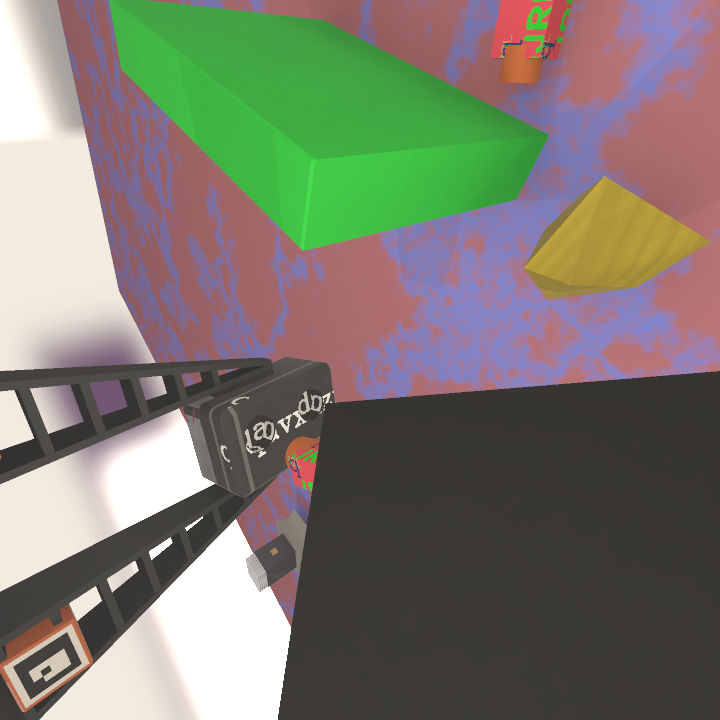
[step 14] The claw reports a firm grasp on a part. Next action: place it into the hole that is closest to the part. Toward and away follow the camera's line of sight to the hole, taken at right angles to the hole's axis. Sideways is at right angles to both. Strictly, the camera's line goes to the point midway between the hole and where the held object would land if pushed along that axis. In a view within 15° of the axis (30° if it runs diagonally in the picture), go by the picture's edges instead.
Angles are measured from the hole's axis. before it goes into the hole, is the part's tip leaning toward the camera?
no
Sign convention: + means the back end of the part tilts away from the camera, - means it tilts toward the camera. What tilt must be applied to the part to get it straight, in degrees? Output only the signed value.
+4.9
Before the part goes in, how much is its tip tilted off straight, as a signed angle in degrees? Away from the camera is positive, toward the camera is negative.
+4.9°
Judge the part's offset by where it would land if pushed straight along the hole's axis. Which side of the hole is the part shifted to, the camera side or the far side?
The far side, 2.4 mm.
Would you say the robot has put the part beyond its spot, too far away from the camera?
Yes
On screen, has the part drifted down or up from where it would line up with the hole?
Down
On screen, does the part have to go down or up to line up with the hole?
Up
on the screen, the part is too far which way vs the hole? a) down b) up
a
